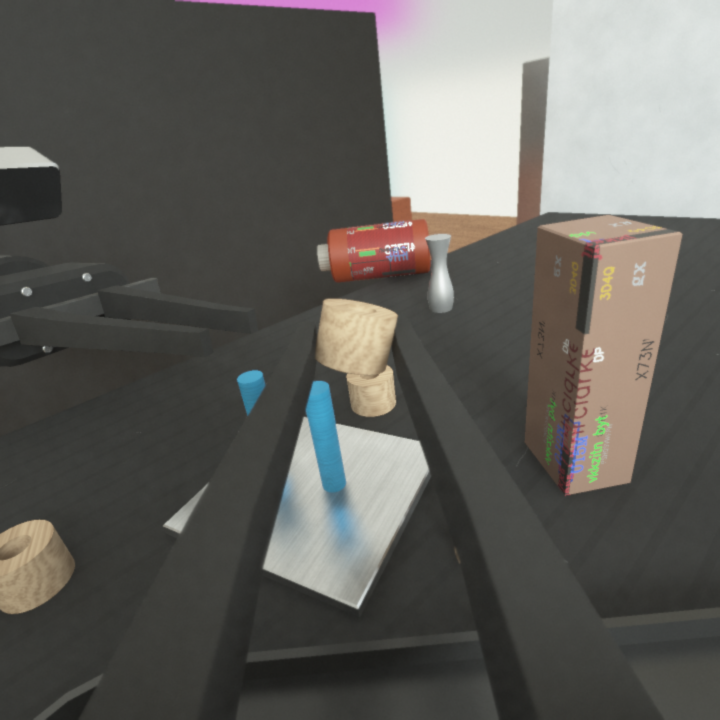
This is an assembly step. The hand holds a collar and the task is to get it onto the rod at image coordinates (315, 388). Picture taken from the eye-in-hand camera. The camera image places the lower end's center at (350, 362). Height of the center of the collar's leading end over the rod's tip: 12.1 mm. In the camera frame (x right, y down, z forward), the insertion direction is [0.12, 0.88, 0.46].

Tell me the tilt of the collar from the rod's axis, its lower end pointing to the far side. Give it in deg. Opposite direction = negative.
-8.4

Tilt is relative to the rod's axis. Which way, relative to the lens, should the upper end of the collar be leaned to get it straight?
Toward the lens

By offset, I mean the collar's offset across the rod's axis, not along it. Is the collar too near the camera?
Yes

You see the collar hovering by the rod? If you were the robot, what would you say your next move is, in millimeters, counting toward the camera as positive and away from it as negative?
-8 mm

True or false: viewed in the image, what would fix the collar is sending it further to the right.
False

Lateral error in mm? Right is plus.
13 mm

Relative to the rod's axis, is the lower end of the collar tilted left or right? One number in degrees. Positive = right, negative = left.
-19.3

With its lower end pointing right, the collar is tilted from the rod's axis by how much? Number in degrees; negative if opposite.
-19.3

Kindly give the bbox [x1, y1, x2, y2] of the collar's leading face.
[314, 350, 385, 375]

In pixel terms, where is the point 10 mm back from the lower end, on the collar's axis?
(355, 333)

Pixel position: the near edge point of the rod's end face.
(316, 395)

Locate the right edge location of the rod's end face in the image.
(328, 385)

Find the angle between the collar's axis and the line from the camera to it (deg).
73.0

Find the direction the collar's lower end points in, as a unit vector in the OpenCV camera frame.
[-0.19, 0.94, 0.28]

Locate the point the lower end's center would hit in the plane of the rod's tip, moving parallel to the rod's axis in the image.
(354, 392)
